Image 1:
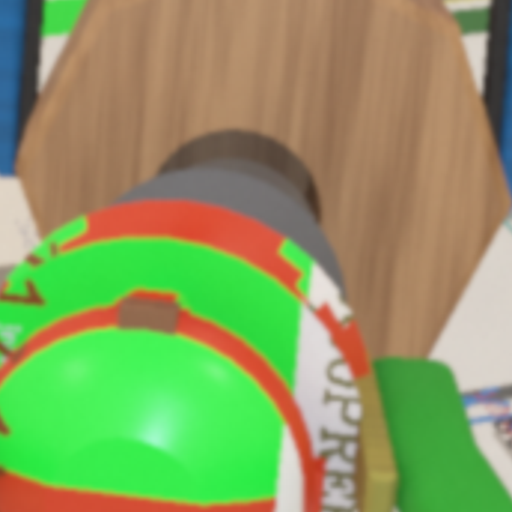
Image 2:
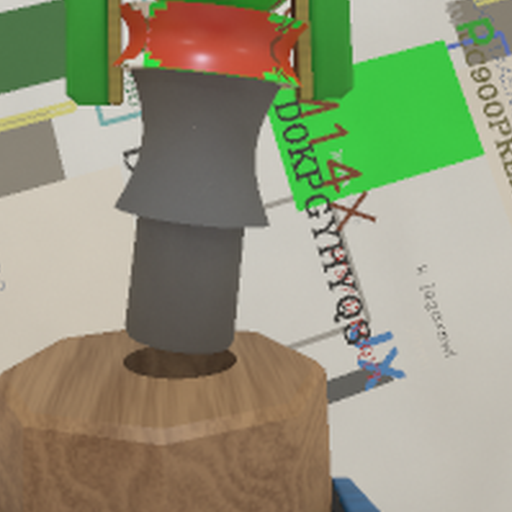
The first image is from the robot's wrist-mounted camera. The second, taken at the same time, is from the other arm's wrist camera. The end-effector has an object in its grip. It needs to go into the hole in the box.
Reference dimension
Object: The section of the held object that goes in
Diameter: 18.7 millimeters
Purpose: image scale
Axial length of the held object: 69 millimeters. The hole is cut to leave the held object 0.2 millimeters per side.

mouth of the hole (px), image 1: (233, 215)
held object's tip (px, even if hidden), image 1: (232, 241)
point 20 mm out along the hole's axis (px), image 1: (236, 274)
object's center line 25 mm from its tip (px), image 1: (201, 319)
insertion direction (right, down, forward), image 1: [-0.04, -0.19, 0.98]
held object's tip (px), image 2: (178, 337)
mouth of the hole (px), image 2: (180, 359)
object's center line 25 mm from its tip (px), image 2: (194, 188)
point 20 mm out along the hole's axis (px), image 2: (176, 236)
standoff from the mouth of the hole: 3.0 mm
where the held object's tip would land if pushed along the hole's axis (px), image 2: (179, 356)
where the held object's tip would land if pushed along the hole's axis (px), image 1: (232, 233)
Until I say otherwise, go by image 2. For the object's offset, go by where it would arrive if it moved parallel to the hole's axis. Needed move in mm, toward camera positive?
2.0 mm
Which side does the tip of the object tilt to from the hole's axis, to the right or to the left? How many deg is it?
left, 8°
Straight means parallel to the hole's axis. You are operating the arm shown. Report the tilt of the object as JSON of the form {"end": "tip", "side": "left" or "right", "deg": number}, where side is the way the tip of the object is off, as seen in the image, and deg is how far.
{"end": "tip", "side": "left", "deg": 8}
